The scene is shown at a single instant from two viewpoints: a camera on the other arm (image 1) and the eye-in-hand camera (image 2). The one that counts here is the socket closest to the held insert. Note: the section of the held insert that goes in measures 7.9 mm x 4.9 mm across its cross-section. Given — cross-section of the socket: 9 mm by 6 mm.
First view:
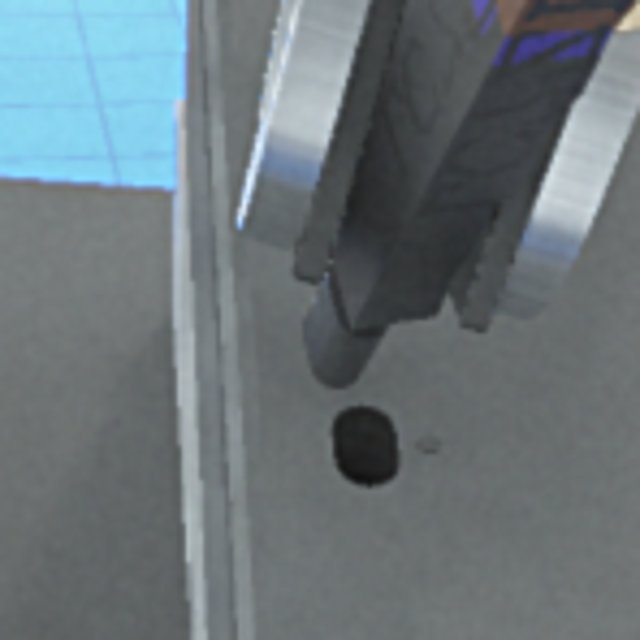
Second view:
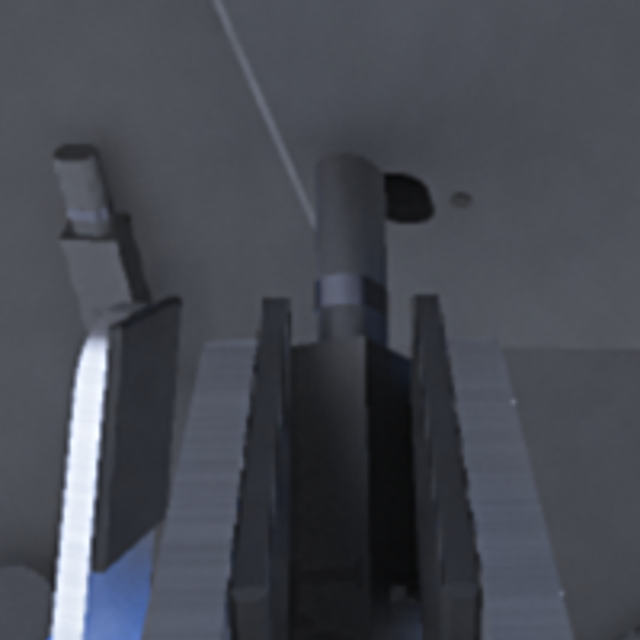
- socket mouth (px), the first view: x=365, y=445
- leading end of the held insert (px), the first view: x=330, y=350
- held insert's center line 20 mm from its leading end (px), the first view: x=389, y=237
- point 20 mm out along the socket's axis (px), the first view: x=402, y=292
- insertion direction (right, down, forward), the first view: [-0.10, 0.45, 0.89]
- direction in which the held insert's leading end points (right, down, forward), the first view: [-0.20, 0.22, 0.95]
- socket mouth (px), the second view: x=401, y=199
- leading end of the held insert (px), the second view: x=350, y=168
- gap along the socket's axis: 0.002 m
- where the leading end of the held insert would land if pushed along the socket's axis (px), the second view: x=353, y=146
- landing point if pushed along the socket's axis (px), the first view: x=327, y=367

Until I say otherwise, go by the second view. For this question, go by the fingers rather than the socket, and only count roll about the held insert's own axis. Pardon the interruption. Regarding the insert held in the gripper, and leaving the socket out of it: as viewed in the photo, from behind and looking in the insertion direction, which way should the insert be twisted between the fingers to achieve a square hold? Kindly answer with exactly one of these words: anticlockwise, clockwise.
clockwise

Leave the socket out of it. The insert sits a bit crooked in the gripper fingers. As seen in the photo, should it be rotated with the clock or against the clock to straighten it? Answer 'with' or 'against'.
with

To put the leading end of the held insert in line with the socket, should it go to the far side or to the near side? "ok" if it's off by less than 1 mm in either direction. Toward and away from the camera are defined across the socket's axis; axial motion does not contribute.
far side

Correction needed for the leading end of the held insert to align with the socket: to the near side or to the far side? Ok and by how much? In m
far side, 0.008 m

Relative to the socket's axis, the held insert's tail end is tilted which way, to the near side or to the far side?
far side

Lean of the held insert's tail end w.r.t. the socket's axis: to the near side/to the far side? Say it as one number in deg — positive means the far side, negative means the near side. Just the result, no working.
+12

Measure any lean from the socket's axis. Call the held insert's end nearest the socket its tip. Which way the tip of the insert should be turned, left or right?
It should be turned to the right.

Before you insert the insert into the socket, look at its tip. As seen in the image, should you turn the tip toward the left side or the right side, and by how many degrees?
The right side, 9 degrees

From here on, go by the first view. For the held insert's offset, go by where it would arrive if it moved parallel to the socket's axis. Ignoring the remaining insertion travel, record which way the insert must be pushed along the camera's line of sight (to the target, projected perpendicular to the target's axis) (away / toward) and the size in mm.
Toward, 8 mm

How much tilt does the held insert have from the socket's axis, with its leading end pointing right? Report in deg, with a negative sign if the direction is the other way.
-9
